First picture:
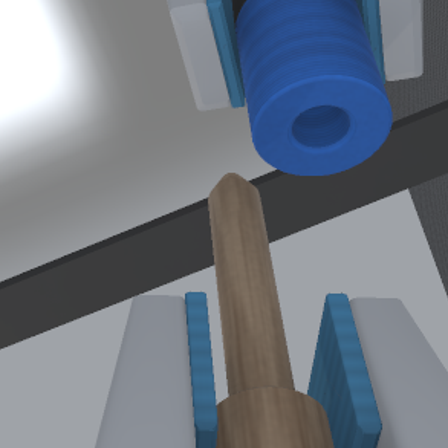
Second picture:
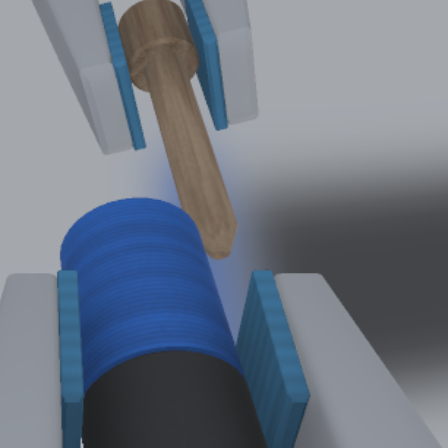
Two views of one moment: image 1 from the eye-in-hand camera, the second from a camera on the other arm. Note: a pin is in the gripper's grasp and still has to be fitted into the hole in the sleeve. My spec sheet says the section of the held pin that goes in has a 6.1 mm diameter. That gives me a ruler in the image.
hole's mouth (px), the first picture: (321, 130)
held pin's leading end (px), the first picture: (231, 180)
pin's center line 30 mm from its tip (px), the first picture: (259, 379)
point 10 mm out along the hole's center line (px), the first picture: (336, 193)
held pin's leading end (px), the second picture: (220, 253)
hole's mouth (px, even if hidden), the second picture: (129, 249)
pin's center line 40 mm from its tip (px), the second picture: (157, 46)
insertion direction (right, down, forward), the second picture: [0.06, 0.60, -0.80]
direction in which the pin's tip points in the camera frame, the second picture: [0.09, 0.70, -0.70]
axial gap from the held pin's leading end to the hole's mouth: 2.1 mm
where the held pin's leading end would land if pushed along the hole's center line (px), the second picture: (224, 265)
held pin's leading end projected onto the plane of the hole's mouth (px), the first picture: (229, 168)
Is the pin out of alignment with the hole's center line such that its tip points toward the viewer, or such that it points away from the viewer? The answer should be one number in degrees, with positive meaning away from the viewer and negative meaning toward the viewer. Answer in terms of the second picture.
8
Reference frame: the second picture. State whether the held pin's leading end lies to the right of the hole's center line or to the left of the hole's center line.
right
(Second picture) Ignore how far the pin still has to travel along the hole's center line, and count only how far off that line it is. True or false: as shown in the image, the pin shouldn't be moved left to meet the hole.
False
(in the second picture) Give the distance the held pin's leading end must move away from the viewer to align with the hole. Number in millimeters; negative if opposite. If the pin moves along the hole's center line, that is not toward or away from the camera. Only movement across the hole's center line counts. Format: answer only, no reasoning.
-6.6
